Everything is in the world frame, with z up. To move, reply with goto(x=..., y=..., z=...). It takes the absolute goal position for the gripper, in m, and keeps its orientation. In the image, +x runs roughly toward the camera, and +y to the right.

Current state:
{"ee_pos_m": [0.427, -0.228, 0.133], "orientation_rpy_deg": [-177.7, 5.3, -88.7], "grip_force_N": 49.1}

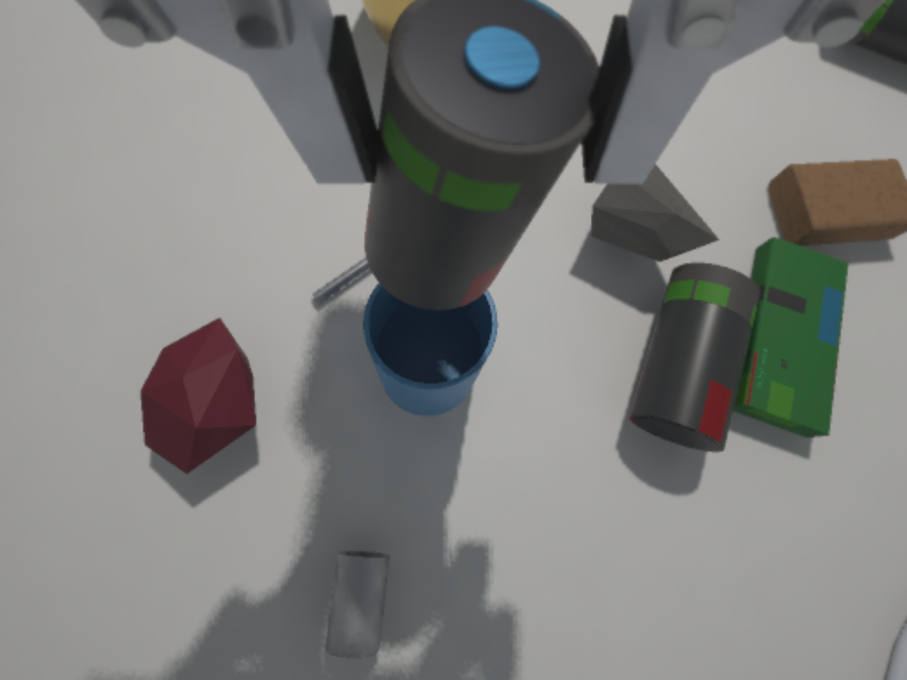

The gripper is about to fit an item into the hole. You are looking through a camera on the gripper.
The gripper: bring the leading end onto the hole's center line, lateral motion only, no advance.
goto(x=0.439, y=-0.228, z=0.133)

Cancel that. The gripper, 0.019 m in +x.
goto(x=0.446, y=-0.228, z=0.133)

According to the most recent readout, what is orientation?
[-177.7, 5.3, -88.7]
